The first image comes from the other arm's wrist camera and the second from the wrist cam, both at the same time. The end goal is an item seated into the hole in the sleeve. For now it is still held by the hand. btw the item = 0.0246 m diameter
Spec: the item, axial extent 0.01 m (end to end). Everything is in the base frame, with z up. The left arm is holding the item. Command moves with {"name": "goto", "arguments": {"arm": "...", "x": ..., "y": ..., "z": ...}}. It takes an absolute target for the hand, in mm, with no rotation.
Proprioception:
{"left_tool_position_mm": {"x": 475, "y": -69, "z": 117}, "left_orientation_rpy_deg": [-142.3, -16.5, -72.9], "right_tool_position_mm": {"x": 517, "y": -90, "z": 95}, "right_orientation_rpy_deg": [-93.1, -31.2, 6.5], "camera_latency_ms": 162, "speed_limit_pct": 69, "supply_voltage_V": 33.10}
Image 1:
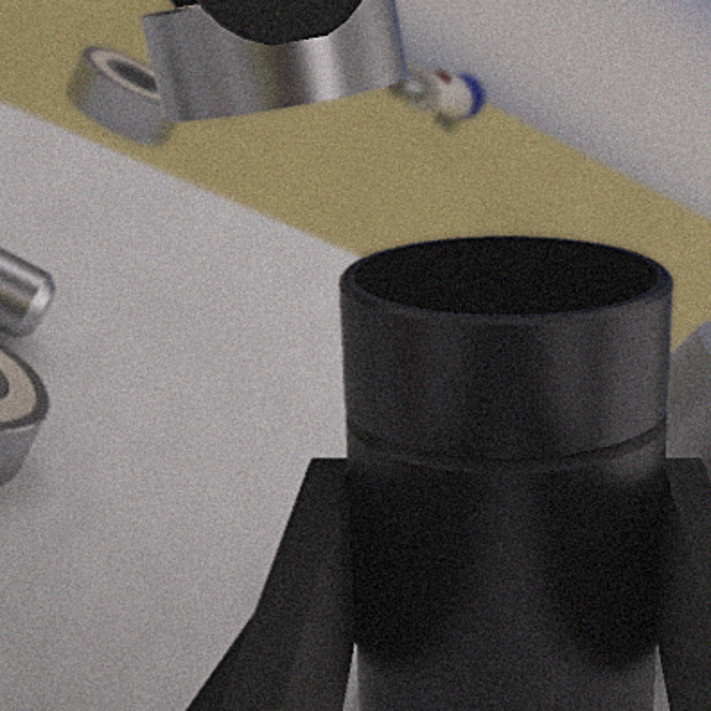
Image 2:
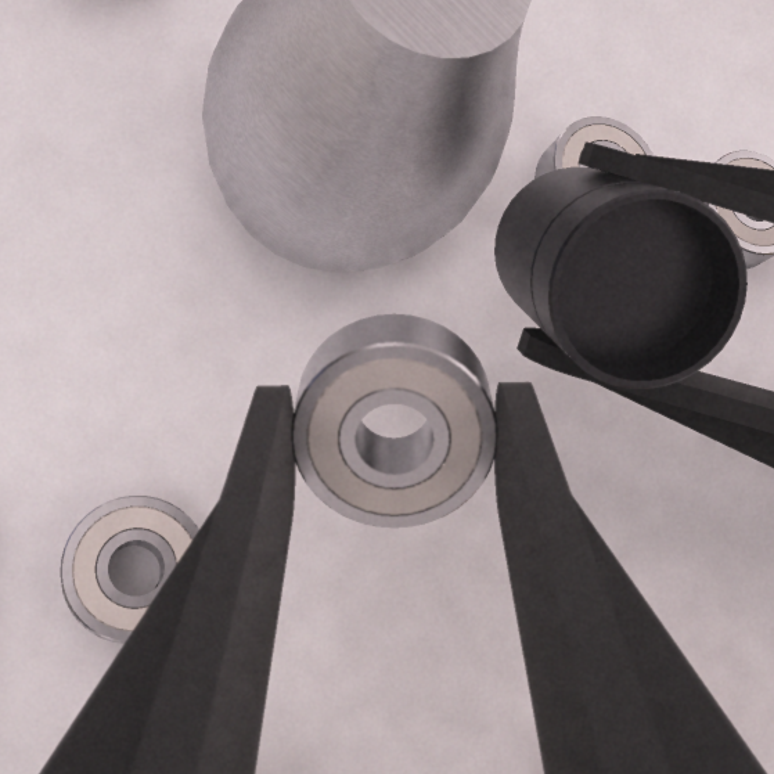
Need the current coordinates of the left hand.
{"x": 475, "y": -69, "z": 117}
